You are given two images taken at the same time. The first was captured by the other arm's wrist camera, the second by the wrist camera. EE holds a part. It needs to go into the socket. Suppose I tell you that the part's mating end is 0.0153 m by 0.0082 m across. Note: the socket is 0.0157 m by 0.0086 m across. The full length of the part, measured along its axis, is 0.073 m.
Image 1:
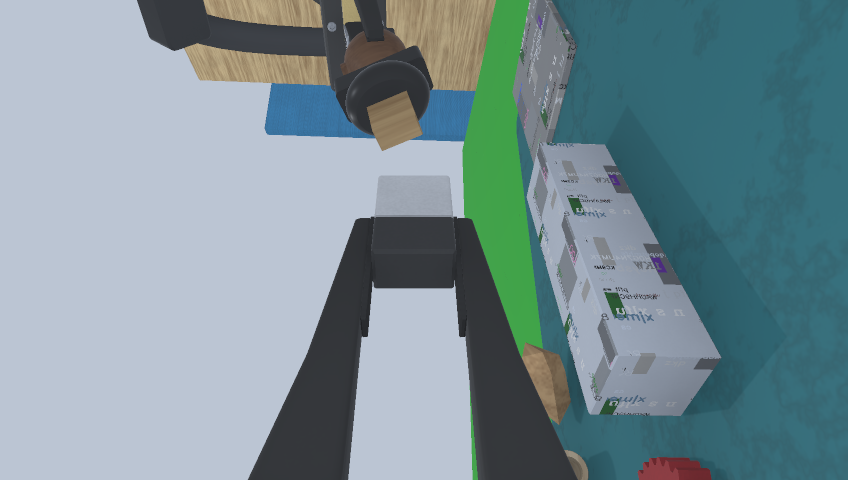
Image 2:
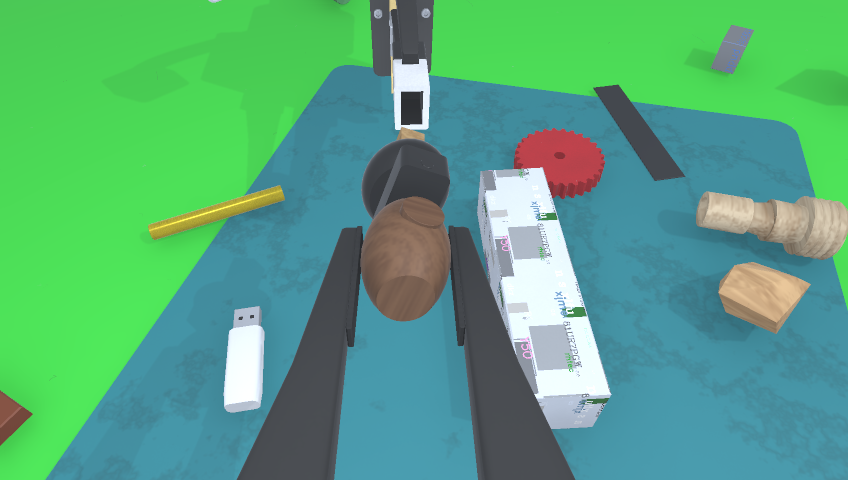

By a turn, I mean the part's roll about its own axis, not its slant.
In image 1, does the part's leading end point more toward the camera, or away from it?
toward

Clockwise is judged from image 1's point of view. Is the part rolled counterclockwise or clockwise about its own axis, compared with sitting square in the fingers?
counterclockwise

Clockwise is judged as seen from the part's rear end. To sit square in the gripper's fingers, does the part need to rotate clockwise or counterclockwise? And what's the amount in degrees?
counterclockwise, 20°

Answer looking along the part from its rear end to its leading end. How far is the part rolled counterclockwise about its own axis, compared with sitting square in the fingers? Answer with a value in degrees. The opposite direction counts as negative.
-20
